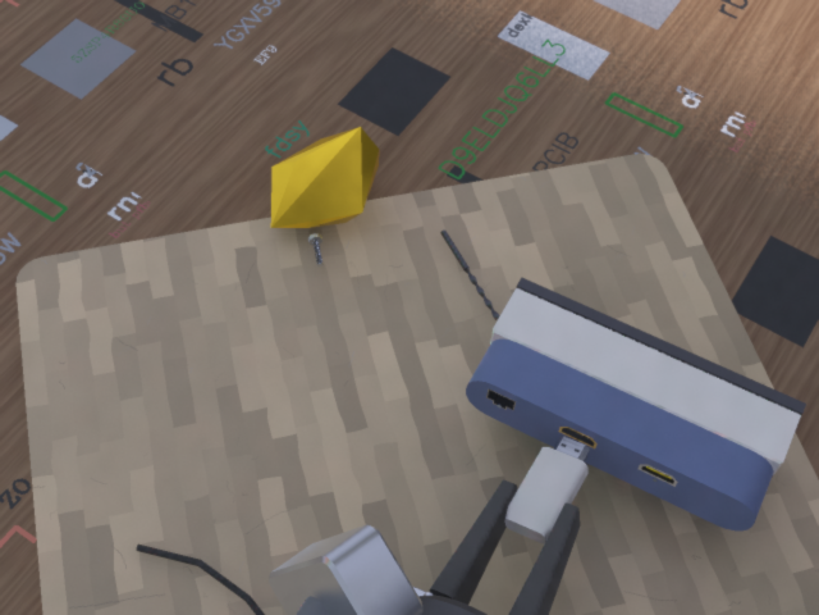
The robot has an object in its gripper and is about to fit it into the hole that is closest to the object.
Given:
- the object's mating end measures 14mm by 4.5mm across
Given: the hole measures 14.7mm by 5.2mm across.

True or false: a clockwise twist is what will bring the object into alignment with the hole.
True

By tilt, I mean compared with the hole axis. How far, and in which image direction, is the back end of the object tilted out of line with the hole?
3° to the left

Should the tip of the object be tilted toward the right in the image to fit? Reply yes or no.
no
